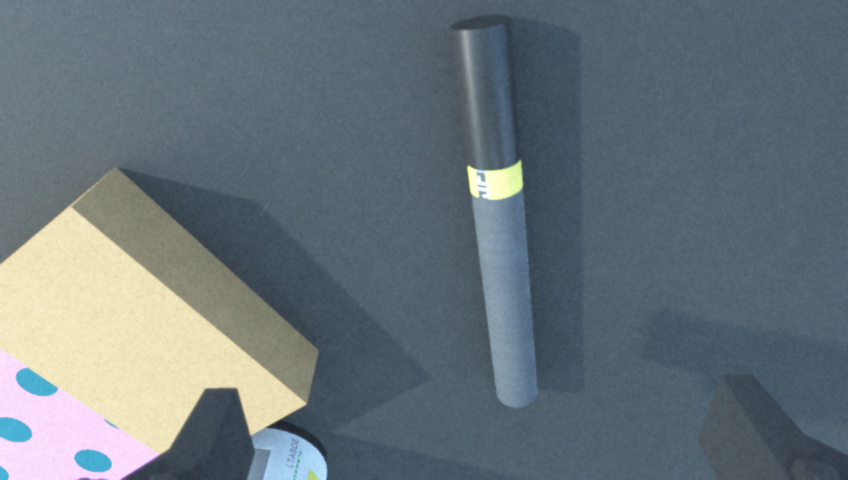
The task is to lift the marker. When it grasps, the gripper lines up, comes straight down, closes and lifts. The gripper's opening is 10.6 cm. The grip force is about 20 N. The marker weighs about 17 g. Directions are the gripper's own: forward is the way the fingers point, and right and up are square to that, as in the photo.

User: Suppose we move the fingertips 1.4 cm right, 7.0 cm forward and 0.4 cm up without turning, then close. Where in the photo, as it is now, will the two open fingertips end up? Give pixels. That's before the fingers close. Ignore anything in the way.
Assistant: (341, 243) and (660, 235)

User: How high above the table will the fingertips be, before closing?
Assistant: 0.7 cm

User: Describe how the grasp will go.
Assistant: It's held firmly, and lifts cleanly.

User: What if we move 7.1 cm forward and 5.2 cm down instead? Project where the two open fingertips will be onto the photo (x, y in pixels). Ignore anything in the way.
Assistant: (320, 366) and (594, 359)

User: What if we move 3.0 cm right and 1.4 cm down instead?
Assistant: (379, 457) and (817, 447)

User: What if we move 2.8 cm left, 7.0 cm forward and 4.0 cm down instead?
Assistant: (241, 346) and (524, 339)

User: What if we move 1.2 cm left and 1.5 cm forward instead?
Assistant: (214, 376) and (633, 365)
